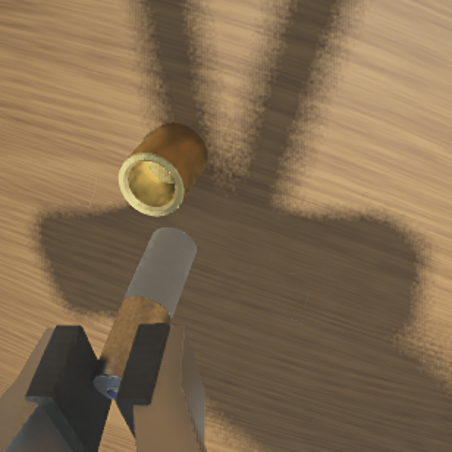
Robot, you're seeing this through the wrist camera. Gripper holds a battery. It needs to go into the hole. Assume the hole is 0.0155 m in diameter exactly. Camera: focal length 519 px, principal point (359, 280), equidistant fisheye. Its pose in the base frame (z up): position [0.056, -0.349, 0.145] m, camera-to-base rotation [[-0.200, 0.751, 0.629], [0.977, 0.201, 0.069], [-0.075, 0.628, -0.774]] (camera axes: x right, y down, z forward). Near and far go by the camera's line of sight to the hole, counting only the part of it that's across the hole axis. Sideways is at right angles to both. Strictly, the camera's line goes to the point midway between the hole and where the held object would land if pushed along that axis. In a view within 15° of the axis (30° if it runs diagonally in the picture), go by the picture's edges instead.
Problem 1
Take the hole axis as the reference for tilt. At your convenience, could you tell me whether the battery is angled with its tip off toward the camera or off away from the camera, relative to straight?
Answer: Toward

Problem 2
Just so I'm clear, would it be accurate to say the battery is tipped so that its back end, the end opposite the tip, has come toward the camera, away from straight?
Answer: No

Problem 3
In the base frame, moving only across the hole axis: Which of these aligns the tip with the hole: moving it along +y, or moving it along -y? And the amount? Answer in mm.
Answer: 10.0 mm -y

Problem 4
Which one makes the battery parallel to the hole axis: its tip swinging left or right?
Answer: right

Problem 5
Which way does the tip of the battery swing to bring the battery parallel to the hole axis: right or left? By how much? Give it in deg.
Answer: 7° right

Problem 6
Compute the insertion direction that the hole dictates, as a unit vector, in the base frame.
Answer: [0.00, 0.00, -1.00]

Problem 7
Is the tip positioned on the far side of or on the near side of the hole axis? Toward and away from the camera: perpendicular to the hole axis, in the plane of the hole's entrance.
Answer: far side

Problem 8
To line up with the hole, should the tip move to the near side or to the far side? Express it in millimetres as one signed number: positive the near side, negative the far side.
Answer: 7.7

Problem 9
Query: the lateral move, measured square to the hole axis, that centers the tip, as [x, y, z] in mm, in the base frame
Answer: [-14.6, -10.0, 0.0]

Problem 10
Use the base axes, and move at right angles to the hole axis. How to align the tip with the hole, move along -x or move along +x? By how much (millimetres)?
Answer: 14.6 mm -x

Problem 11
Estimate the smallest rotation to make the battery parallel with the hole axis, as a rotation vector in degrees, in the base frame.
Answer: [2, -10, 0]

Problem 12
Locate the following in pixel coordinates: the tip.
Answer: (174, 243)

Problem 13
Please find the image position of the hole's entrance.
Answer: (149, 186)

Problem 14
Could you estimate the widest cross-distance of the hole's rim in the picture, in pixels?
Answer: 51

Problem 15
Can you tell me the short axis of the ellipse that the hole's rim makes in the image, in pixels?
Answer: 41

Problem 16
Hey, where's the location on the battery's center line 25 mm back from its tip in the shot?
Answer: (147, 310)

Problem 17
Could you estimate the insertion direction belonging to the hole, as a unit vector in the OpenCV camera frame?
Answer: [0.07, -0.63, 0.77]

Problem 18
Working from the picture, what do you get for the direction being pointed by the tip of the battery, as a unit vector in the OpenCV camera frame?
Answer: [0.07, -0.75, 0.65]

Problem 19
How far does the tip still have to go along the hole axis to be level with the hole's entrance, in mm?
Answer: 5.8 mm

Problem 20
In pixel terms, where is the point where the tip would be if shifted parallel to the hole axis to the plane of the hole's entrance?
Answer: (180, 232)
